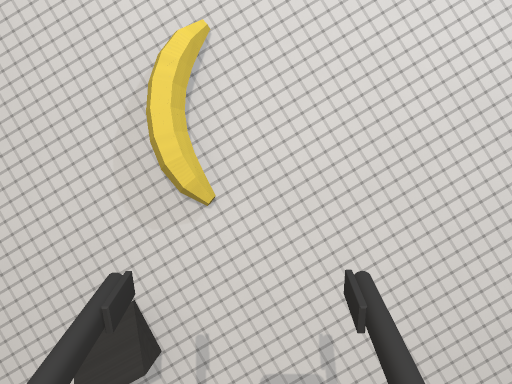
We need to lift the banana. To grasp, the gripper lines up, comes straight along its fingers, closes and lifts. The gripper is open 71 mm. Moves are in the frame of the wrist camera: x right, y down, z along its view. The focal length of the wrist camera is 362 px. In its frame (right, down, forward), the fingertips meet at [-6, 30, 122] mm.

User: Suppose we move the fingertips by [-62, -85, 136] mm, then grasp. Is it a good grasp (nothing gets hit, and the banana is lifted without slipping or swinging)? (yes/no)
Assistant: yes
